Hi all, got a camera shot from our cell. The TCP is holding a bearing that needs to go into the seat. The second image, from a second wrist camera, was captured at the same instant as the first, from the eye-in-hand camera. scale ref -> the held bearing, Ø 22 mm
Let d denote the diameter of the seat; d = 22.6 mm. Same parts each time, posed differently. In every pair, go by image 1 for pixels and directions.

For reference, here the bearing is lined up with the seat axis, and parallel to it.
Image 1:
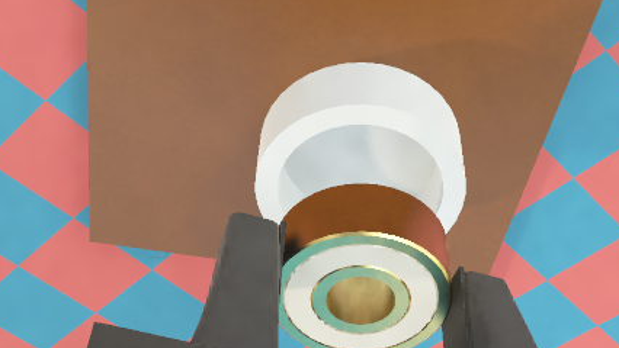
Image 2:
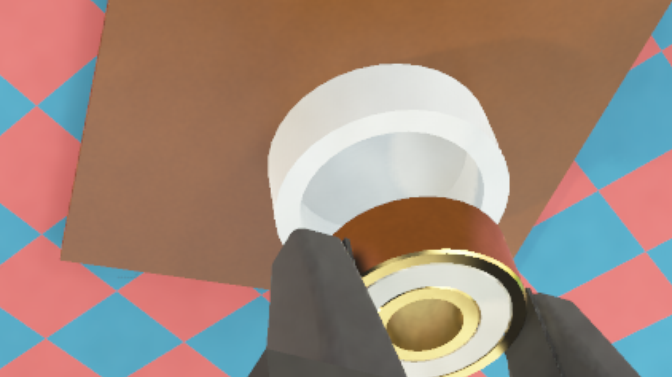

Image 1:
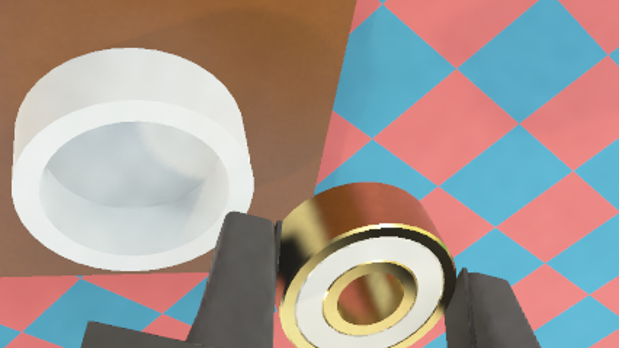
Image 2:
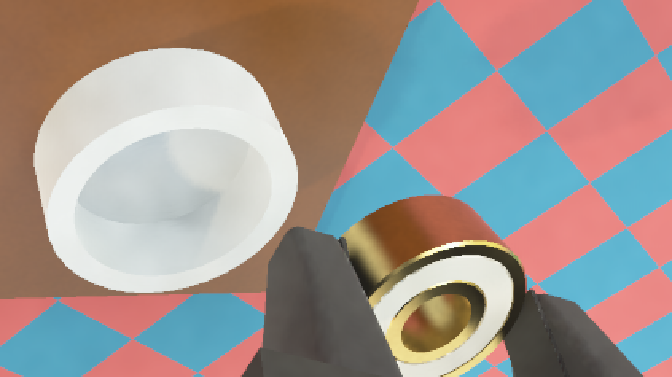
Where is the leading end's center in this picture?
[350, 254]
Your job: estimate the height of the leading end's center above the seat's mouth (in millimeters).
8.1 mm

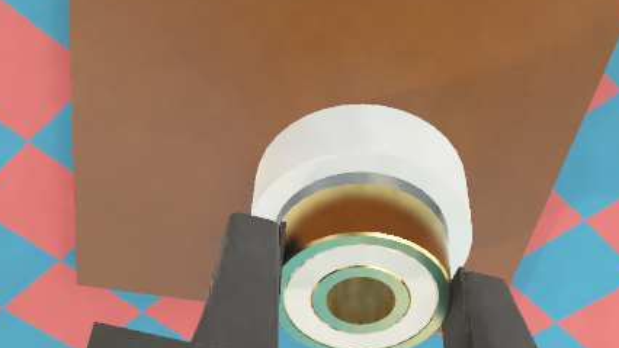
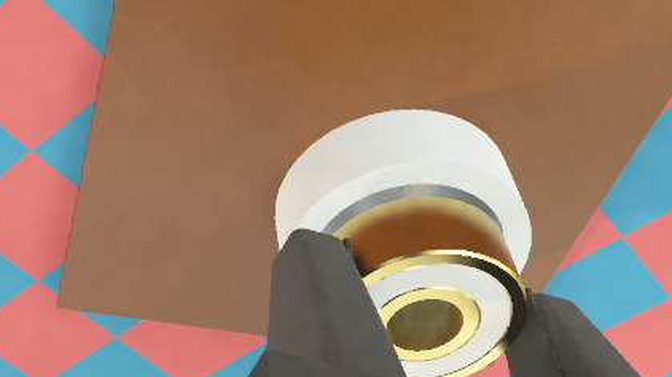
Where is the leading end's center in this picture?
[360, 250]
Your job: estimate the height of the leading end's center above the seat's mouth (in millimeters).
2.1 mm

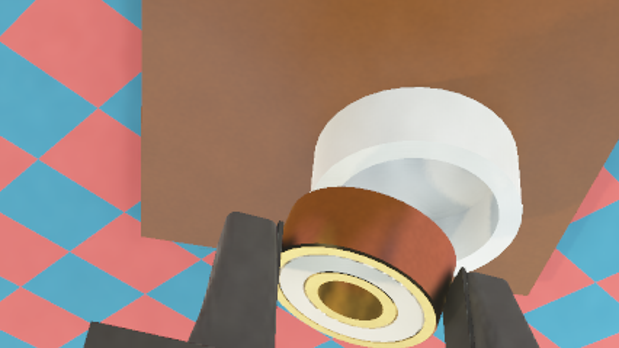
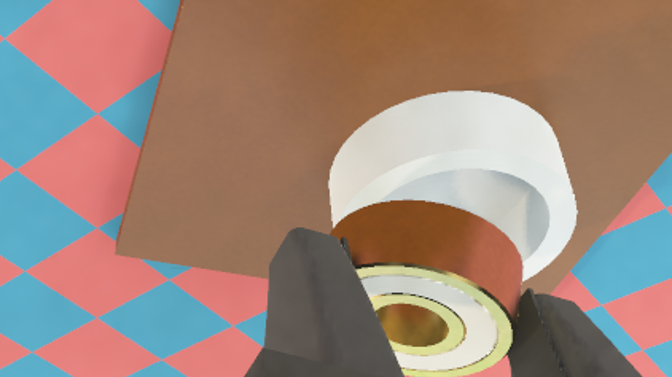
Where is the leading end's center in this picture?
[371, 244]
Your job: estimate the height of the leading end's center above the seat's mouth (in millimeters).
7.8 mm

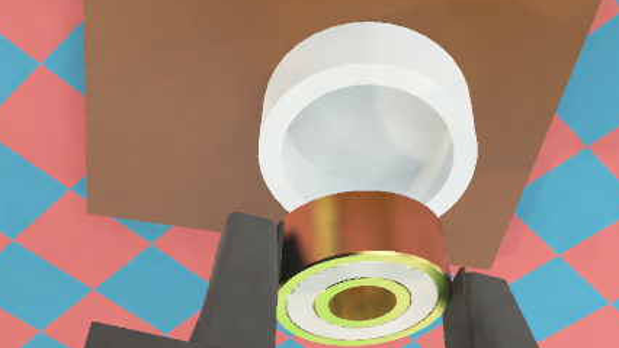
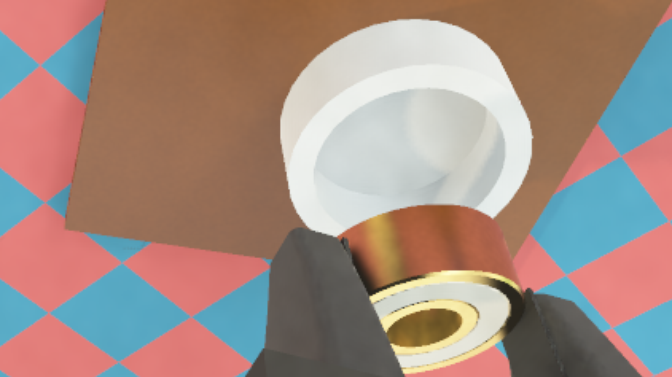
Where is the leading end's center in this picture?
[356, 243]
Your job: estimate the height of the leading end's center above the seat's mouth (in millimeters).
10.9 mm

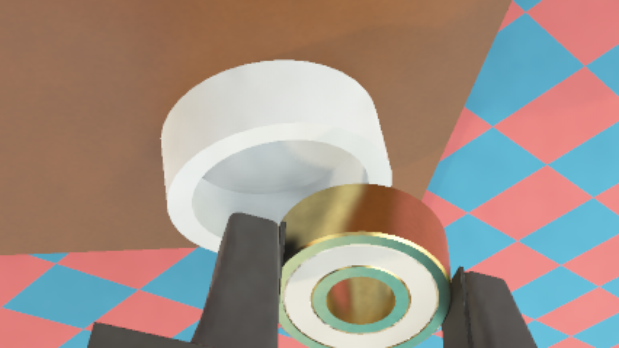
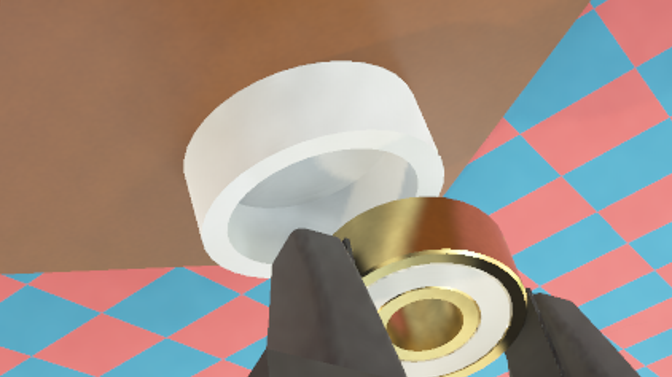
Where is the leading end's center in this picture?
[360, 250]
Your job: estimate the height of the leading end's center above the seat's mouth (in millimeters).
7.6 mm
